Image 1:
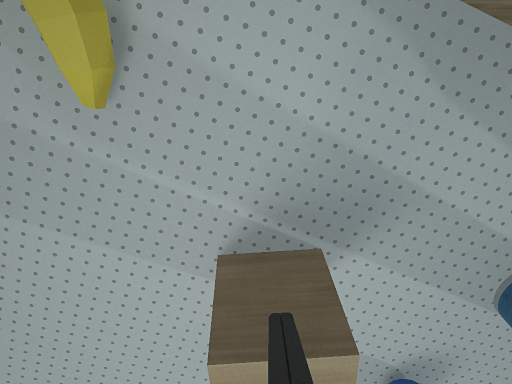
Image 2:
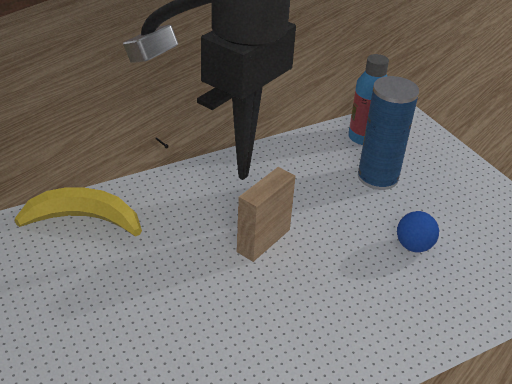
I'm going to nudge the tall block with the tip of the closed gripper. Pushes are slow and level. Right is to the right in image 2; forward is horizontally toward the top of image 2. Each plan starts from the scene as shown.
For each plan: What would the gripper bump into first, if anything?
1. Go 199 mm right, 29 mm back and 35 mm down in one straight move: The tall block
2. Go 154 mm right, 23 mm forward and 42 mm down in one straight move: The tall block
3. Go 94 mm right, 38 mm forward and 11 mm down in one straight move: The tall block
